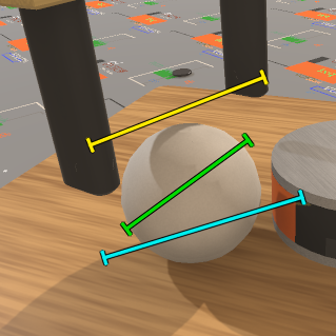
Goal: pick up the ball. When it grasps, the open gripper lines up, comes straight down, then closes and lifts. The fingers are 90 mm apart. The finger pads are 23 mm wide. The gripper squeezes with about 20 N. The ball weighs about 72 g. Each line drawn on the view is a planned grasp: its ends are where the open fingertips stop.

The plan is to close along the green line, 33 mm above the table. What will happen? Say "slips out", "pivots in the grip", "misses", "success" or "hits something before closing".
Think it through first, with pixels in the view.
Open fingertips: [126, 229] and [248, 140]
Way in: clear.
The fingers overlap it by 28 mm from their tips.
Width at the pads: 59 mm
Once gripped, the pads press on it about 10° from head-on.
Weight: about 72 g
Center of mass: [191, 193], 3 mm horizontally from the middle of where it's gripped
The pads can hold that.
Answer: success
